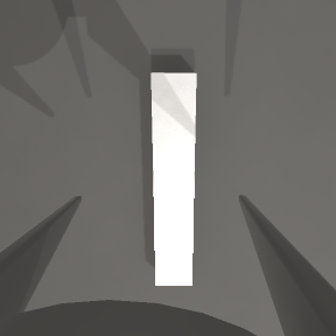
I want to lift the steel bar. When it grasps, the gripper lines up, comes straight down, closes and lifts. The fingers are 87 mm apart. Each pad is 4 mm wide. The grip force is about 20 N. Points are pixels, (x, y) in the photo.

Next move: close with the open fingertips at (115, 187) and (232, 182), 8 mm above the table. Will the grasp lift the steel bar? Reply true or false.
true
